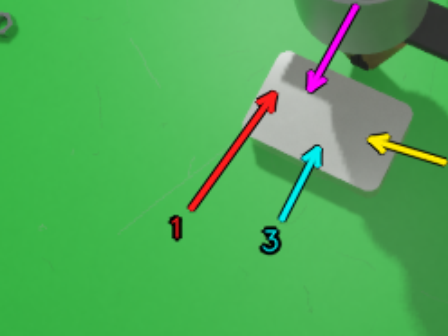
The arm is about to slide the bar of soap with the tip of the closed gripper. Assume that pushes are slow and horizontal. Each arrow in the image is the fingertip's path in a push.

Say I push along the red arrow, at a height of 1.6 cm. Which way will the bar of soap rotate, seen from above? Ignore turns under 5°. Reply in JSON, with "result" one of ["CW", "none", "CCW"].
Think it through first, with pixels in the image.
The push goes from (191, 208) to (273, 94).
In the image, it goes mostly up.
The center of mass is at (328, 125).
The push's line passes left of the center of mass.
Pushing up, left of the center of mass, turns it clockwise.
Answer: {"result": "CW"}
